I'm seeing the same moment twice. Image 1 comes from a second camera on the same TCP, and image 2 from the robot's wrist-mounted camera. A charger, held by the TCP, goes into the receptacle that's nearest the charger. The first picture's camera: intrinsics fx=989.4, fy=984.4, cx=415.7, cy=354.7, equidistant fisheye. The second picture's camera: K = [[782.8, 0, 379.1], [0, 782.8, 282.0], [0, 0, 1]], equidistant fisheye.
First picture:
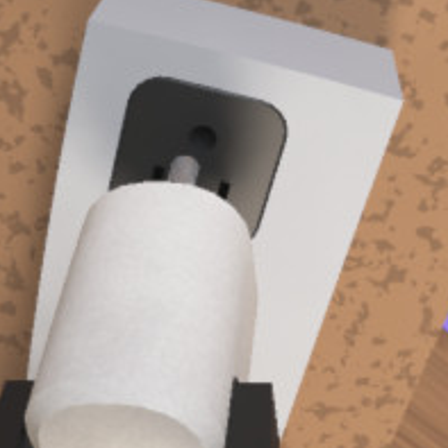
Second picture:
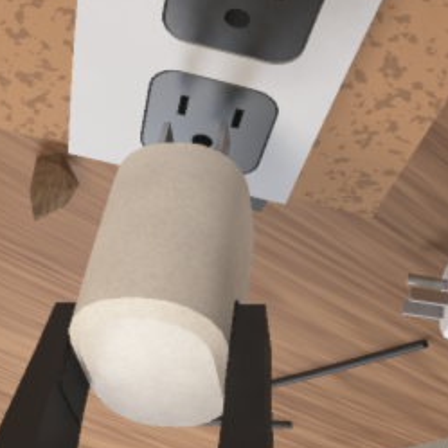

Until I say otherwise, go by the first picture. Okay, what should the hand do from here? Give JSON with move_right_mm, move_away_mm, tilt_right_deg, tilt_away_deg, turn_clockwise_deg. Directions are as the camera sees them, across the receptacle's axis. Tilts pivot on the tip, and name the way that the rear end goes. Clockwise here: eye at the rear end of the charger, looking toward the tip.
{"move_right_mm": 0.0, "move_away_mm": -1.0, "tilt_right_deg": 1, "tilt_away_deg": -12, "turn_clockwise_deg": 19}
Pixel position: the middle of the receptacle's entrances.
(194,166)
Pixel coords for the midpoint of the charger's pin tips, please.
(189,190)
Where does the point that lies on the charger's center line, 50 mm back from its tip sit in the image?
(142,412)
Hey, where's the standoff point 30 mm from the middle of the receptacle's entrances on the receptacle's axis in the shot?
(177,249)
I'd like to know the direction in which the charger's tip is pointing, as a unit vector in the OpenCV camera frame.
[-0.02, -0.75, 0.66]
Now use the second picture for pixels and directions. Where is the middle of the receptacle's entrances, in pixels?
(206,126)
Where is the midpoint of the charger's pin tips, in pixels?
(200,149)
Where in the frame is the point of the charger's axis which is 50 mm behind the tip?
(162,326)
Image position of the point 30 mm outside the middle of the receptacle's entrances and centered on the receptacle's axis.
(180,234)
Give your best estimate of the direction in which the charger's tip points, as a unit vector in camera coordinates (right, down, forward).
[-0.02, -0.75, 0.66]
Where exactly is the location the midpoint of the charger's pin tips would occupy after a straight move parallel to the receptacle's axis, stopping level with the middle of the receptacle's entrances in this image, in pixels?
(206,123)
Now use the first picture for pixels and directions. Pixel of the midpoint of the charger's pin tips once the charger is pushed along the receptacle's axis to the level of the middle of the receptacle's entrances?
(194,171)
